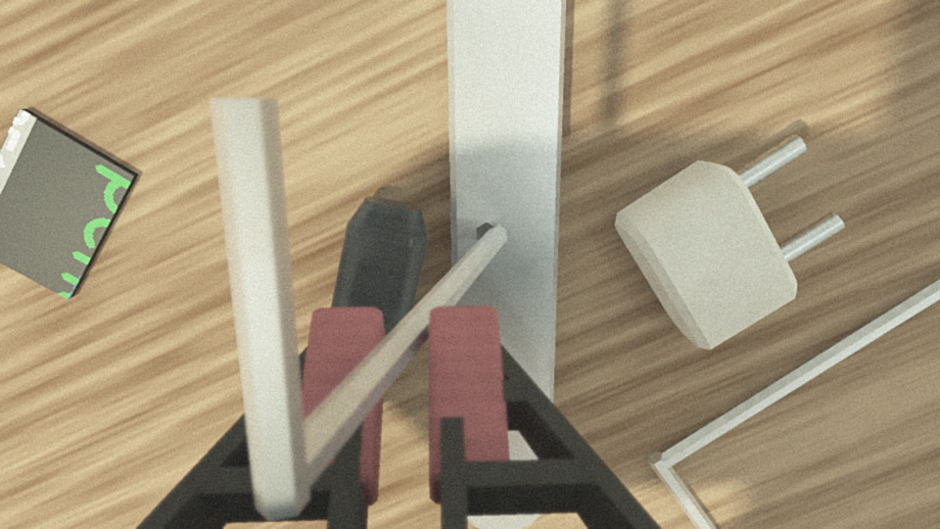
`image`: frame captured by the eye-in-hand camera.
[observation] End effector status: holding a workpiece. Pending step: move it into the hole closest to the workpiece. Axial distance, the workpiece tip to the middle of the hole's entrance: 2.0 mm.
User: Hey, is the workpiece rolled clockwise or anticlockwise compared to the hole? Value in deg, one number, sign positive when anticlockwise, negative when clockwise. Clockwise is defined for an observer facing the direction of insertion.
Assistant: -1
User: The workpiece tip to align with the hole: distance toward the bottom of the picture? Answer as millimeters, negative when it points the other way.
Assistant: 0.2
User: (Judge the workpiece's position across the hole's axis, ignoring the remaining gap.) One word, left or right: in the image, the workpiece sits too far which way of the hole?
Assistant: right
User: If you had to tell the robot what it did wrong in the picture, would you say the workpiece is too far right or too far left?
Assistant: I'd say it's too far right.
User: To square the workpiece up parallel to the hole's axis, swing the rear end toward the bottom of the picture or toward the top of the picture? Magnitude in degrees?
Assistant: up, 1°
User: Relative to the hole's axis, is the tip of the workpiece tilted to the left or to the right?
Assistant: right
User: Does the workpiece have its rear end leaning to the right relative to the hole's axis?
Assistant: no
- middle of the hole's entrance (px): [486, 233]
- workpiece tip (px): [498, 234]
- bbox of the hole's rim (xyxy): [476, 222, 496, 243]
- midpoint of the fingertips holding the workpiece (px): [407, 325]
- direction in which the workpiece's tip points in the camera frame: [0.25, -0.28, 0.93]
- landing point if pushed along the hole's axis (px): [497, 232]
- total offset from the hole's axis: 2.4 mm
